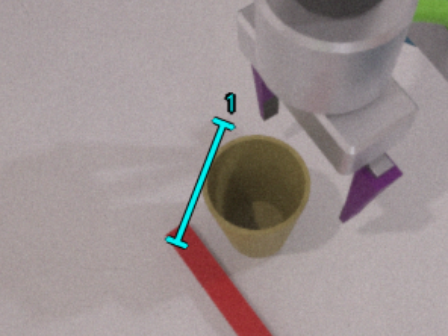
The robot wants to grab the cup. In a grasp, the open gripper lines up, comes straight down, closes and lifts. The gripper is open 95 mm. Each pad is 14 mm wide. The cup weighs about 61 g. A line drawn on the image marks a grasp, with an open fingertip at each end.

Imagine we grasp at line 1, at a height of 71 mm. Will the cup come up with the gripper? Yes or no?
No
